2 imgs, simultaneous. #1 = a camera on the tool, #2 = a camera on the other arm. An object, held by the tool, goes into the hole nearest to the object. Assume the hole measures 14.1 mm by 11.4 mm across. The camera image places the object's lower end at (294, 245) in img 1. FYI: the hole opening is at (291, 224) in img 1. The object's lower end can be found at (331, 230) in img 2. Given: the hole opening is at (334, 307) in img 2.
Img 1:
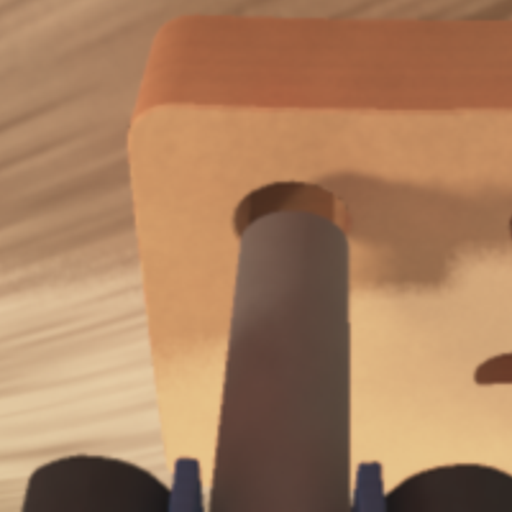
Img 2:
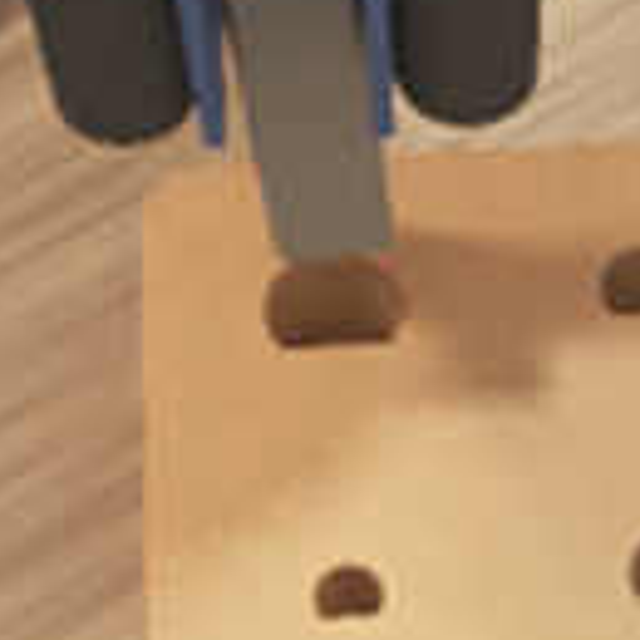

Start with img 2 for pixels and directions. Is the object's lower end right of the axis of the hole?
Yes

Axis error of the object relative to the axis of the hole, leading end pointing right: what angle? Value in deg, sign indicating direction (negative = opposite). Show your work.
Leading end at (331, 230)
30 mm back along its center line: (303, 56)
If it were straight, that would be at (308, 55)
The difference has a component of 5.5 px left
At about 11.28 px/mm, that's 5.5 / 11.28 = 0.5 mm
Its rear end leans asin(0.5 / 30) = 1° that way, so its leading end points right
Answer: +1

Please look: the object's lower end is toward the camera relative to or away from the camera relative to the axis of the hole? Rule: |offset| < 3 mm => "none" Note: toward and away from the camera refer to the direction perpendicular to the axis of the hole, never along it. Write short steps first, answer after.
Img 2: leading end at (331, 230), hole at (334, 307)
Img 1: leading end at (294, 245), hole at (291, 224)
Let g be the gap along the axis, d the offset away from img 2's camera, and s the offset to the right in img 2
s ≈ 0.7 mm
In img 2 it looks 7.6 mm out along the axis: 0.49 g + 0.87 d = 7.6
In img 1 it looks 2.4 mm out along the axis: 0.7 g - 0.71 d - 0.05 s = 2.4
Solving: g = 7.9 mm, d = 4.3 mm
Answer: Away

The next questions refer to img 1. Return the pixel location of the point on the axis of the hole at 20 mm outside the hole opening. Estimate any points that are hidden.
(287, 349)

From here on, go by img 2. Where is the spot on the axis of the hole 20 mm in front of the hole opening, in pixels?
(320, 203)

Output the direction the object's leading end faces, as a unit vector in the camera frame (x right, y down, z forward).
[0.01, 0.44, 0.90]

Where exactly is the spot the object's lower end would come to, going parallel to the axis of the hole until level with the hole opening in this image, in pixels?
(336, 270)

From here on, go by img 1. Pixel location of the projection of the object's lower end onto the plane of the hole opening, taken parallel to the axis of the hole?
(295, 199)
